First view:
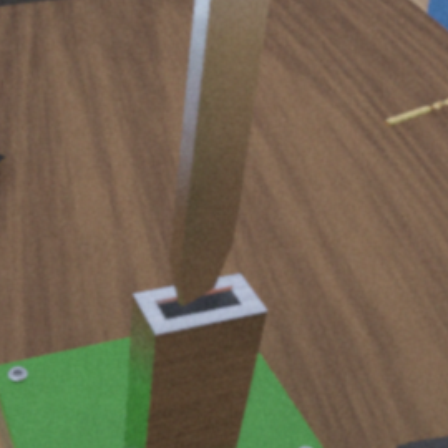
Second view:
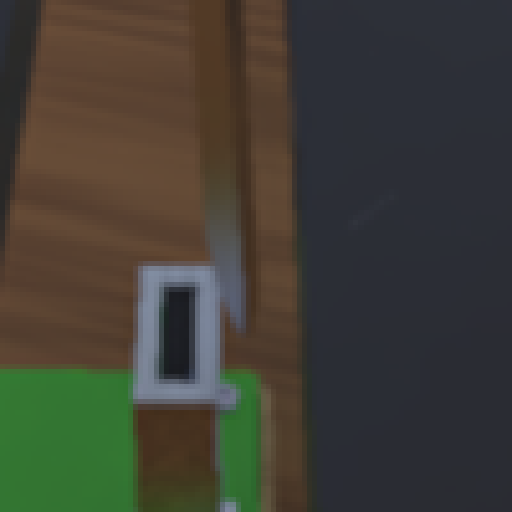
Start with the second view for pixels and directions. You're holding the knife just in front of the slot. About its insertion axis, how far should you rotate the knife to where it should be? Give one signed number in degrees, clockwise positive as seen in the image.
+24°

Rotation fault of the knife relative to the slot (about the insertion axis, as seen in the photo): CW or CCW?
CCW

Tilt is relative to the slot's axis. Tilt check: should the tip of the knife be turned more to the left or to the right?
left

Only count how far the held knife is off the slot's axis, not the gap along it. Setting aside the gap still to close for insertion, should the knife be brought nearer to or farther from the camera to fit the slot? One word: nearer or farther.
farther

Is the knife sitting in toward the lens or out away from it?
in

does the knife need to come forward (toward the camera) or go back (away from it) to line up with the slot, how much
back, 5.1 mm

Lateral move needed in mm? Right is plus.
-7.3 mm
